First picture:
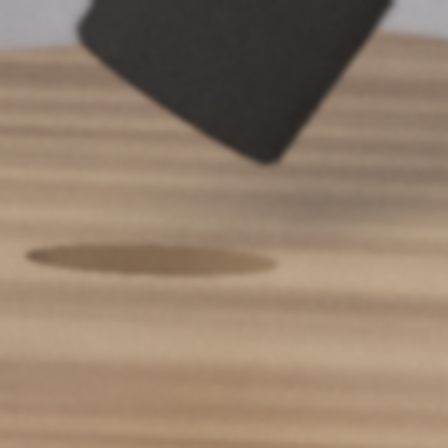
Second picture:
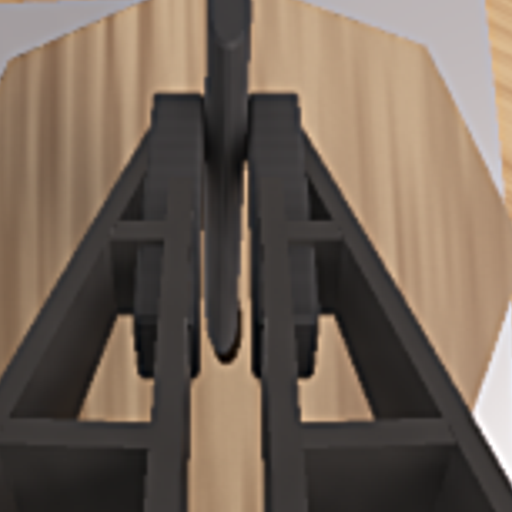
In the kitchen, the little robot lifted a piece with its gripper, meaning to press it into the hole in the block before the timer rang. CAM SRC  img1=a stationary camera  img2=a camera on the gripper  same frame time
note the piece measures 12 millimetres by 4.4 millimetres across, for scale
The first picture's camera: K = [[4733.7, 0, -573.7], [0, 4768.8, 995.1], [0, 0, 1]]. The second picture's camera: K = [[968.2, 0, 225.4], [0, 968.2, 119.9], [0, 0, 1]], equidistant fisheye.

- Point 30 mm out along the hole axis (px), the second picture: [225, 317]
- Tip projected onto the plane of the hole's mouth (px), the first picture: [164, 257]
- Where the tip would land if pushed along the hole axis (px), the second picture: [221, 316]
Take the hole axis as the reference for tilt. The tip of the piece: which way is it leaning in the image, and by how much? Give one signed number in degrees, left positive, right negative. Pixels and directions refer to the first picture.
32°
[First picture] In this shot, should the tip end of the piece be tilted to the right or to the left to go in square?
It should be tilted to the right.
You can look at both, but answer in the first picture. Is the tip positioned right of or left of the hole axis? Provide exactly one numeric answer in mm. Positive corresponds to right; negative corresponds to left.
0.7
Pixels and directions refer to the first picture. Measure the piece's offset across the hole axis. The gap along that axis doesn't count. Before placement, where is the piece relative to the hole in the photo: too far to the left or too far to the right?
It's too far to the right.
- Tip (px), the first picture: [172, 101]
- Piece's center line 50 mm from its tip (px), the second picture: [228, 20]
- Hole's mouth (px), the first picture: [151, 260]
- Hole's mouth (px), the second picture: [225, 321]
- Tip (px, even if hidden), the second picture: [221, 315]
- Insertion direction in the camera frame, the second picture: [0.00, 0.22, 0.98]
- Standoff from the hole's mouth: 7.9 mm
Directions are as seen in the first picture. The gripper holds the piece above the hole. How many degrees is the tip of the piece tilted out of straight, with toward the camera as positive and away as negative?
-4°
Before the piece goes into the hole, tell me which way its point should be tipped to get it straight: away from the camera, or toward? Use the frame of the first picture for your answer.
Toward
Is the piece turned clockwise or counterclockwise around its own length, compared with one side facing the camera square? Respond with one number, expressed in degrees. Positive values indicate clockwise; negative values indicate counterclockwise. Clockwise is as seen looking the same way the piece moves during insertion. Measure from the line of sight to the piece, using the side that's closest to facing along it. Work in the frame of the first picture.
-6
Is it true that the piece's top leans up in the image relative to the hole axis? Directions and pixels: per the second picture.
Yes
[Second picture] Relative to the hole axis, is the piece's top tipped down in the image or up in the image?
Up
